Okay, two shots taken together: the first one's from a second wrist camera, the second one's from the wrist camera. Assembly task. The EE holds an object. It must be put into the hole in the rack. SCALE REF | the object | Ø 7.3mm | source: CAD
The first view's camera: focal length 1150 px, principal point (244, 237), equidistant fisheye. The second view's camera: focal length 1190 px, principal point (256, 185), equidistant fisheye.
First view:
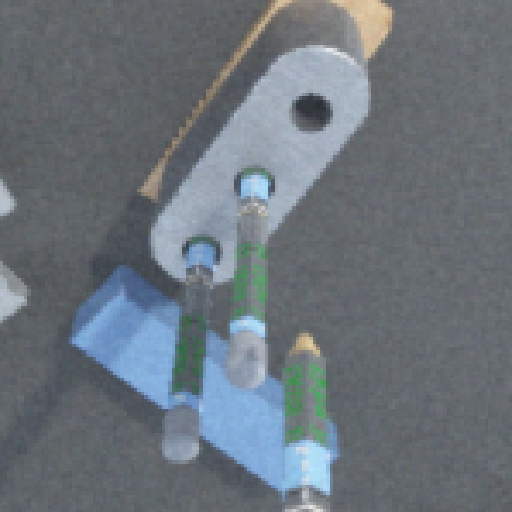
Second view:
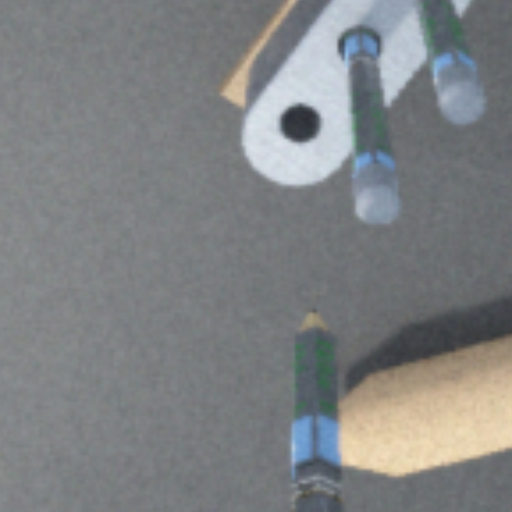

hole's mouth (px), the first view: (310, 113)
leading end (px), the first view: (304, 330)
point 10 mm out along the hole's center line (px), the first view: (311, 133)
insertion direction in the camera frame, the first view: [0.03, -0.53, 0.85]
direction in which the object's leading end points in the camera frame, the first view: [0.04, -0.53, 0.85]
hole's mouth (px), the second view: (300, 123)
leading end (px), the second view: (313, 309)
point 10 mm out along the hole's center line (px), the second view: (300, 144)
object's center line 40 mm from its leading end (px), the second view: (316, 477)
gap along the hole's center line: 75.5 mm
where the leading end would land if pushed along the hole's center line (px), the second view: (311, 111)
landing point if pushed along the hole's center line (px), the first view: (300, 125)
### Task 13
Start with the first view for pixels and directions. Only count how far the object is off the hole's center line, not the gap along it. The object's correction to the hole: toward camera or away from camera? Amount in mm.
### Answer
Toward camera, 2.8 mm.
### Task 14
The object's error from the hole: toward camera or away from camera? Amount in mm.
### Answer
Away from camera, 2.8 mm.
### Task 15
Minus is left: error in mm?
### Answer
-2.4 mm
